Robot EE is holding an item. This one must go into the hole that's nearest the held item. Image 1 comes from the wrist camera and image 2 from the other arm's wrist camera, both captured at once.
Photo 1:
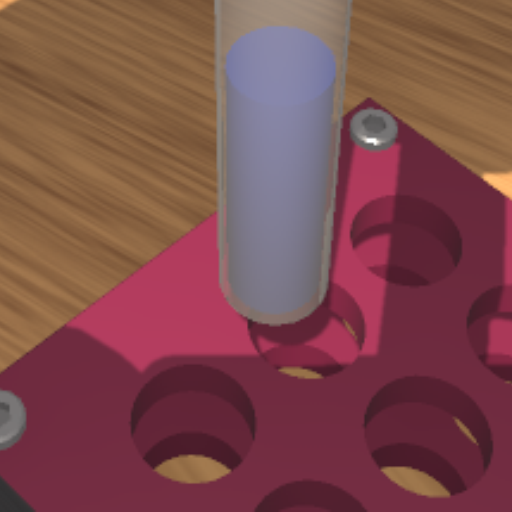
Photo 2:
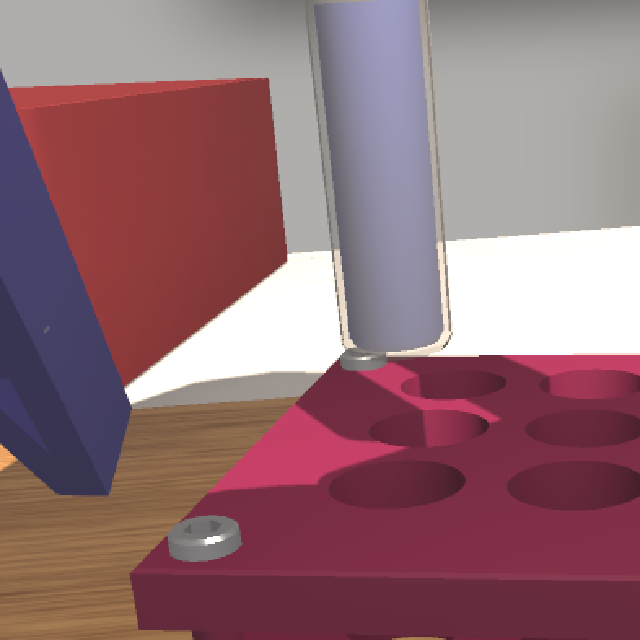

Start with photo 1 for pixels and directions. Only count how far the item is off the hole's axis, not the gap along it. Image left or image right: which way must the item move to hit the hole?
Image right
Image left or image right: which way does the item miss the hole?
Image left
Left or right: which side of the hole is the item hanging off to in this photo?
left
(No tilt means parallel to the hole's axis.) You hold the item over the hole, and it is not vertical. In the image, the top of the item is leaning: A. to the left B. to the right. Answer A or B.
A
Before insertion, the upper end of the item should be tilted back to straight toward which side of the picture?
Right
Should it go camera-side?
No.
